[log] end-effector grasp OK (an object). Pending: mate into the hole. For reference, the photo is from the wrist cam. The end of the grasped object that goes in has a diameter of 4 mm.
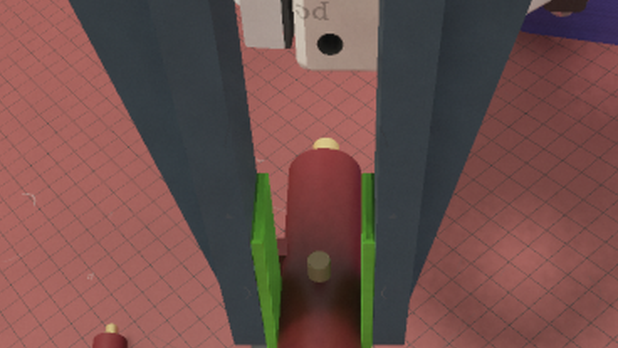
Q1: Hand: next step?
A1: It's lined up and straight, so slide it straight in.
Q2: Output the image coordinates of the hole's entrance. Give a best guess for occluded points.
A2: (330, 44)
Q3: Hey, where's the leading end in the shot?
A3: (326, 146)
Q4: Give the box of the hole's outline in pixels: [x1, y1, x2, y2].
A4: [316, 33, 343, 55]
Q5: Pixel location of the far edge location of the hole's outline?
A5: (329, 55)
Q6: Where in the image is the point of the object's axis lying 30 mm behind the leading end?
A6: (320, 309)
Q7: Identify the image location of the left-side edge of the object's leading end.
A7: (313, 146)
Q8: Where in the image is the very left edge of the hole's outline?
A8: (316, 43)
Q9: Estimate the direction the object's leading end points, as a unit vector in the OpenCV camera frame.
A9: [0.01, -0.83, 0.55]
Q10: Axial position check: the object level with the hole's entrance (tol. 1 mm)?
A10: No
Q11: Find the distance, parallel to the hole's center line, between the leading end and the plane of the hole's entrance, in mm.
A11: 24.1 mm
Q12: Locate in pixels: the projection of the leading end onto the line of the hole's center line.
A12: (327, 147)
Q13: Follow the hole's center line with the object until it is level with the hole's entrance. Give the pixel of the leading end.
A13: (329, 44)
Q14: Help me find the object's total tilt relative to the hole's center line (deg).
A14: 0°
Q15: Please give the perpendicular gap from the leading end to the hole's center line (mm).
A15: 0.2 mm
